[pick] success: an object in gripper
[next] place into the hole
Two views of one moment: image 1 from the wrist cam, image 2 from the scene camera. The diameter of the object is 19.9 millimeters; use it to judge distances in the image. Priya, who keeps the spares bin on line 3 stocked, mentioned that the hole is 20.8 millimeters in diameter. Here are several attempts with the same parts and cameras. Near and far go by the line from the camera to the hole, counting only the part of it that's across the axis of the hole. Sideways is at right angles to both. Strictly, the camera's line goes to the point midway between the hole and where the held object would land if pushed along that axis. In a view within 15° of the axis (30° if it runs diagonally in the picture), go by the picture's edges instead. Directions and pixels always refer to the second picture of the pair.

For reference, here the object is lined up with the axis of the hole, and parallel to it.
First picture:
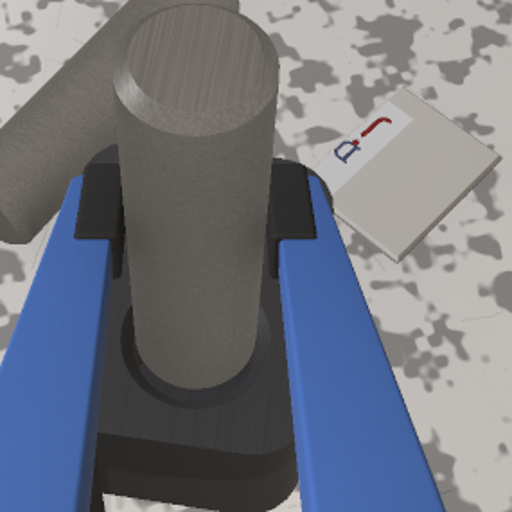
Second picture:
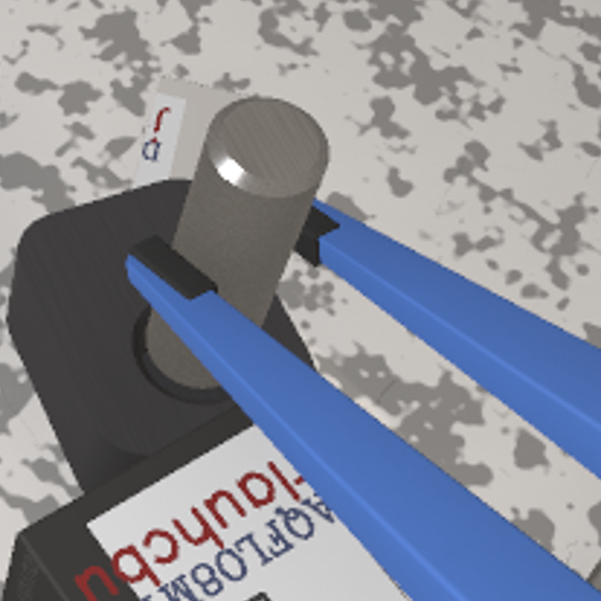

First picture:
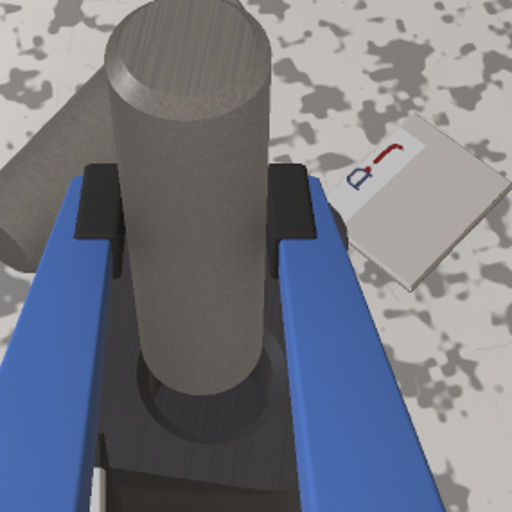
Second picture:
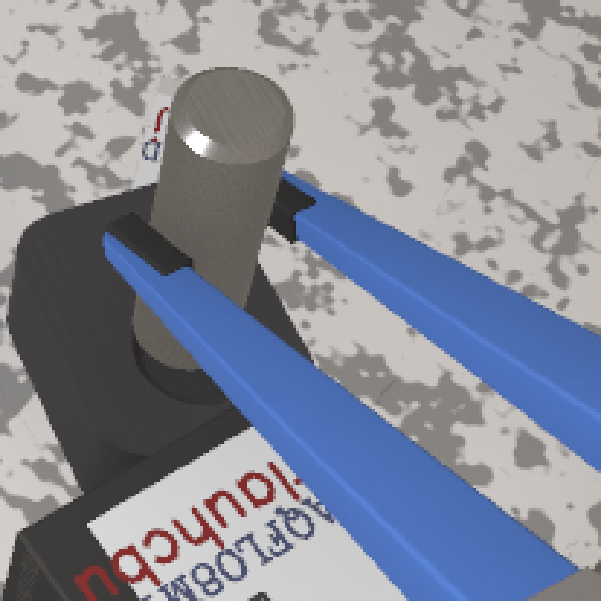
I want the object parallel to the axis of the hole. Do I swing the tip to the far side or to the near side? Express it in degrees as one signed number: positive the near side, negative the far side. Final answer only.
0

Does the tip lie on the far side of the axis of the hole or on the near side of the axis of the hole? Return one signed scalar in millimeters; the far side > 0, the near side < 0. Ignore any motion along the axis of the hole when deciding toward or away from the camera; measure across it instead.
0.6

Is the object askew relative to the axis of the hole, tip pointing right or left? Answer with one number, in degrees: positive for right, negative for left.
3
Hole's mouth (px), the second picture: (195,347)
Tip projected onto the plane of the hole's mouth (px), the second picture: (180,338)

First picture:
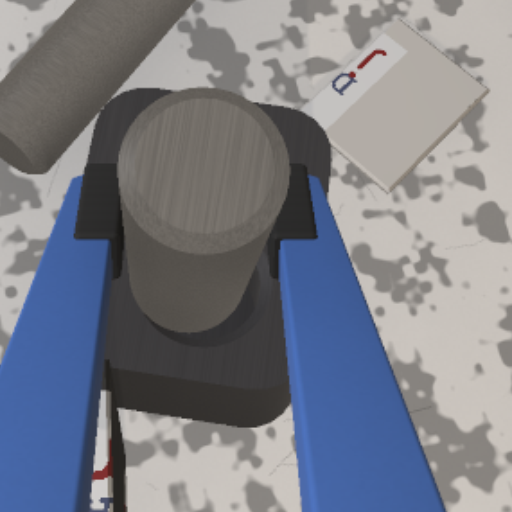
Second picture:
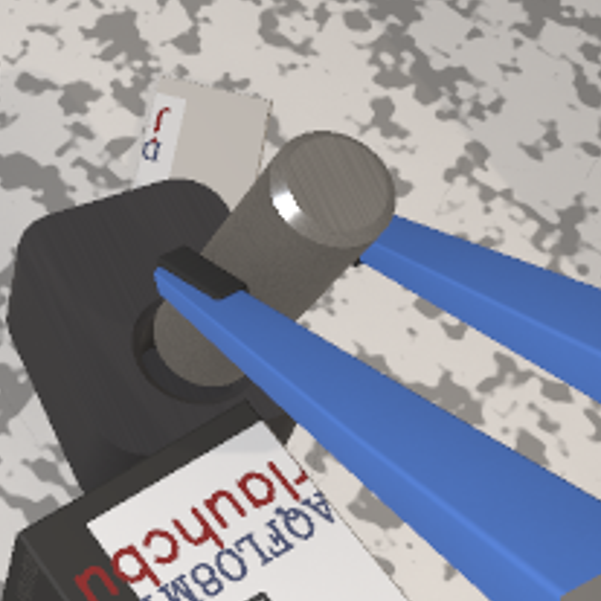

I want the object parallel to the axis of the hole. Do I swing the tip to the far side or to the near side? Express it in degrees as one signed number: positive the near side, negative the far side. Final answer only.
5

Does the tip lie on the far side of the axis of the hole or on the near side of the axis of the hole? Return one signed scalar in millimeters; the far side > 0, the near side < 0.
-4.4

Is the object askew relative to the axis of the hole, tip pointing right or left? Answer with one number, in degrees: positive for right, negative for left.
-8
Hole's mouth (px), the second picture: (195,347)
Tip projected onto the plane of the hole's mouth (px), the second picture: (192,367)

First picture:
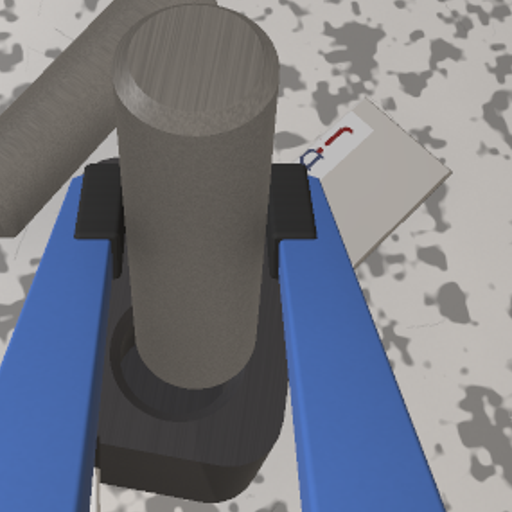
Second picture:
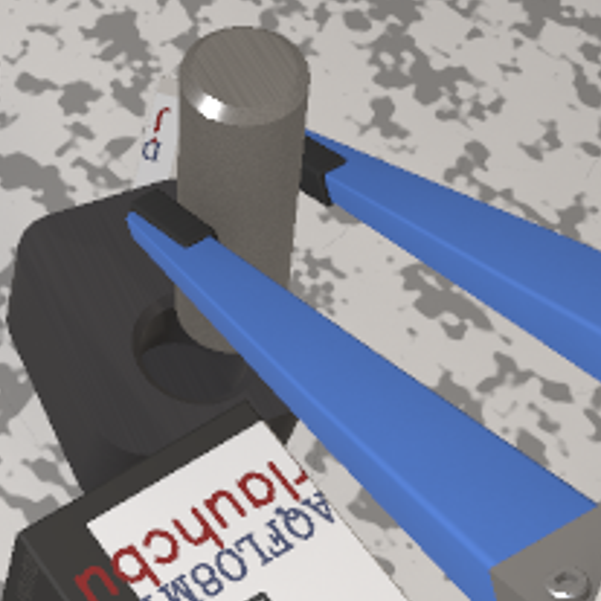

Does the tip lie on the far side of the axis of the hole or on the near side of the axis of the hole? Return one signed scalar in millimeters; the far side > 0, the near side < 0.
-1.5

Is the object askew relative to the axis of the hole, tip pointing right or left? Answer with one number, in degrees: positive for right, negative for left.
9
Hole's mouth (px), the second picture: (195,347)
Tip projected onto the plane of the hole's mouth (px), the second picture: (211,360)
